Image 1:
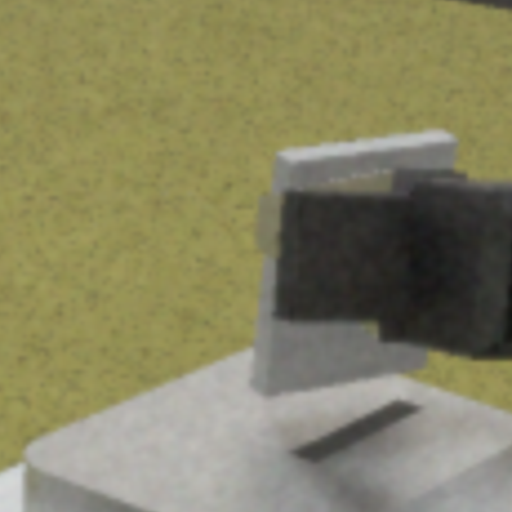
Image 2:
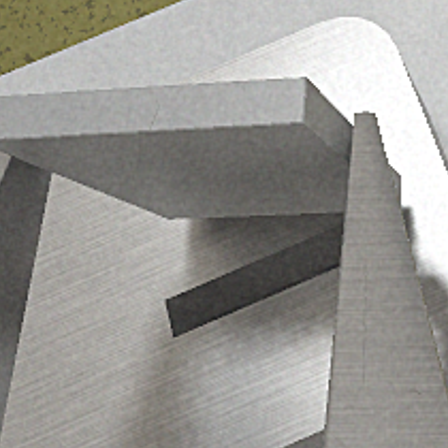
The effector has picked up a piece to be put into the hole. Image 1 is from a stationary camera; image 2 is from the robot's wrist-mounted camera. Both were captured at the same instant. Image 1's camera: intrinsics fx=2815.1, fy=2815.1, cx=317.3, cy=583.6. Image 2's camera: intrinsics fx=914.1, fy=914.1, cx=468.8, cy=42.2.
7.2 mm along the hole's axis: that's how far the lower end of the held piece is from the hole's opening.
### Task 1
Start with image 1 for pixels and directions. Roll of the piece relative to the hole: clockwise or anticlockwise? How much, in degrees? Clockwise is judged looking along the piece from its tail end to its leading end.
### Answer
clockwise, 22°
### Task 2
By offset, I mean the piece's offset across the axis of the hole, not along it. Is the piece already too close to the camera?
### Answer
No
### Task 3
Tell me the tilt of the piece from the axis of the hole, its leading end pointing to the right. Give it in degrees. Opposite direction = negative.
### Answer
-1
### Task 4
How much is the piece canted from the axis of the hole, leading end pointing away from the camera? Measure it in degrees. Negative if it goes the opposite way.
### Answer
3
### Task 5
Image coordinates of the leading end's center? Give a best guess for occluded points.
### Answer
(338, 378)
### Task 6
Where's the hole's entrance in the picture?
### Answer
(358, 430)
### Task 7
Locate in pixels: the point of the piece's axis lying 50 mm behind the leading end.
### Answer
(367, 152)
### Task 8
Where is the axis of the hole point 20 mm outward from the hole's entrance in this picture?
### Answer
(367, 339)
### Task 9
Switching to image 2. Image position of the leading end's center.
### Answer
(284, 198)
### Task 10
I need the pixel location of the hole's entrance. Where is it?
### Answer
(283, 269)
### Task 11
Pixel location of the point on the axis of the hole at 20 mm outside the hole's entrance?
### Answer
(241, 244)
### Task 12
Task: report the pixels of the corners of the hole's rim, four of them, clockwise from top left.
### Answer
(164, 300), (389, 203), (402, 239), (173, 338)
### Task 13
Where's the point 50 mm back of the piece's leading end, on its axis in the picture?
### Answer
(143, 112)
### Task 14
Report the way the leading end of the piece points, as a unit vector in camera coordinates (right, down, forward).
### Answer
[0.15, 0.36, 0.92]
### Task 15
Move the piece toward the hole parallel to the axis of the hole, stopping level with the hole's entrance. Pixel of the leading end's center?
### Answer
(297, 208)
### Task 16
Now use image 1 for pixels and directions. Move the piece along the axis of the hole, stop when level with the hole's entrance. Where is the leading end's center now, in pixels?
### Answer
(335, 410)
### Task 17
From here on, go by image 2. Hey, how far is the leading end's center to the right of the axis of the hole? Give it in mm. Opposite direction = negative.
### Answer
1.6
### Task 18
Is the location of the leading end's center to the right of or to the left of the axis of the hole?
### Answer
right
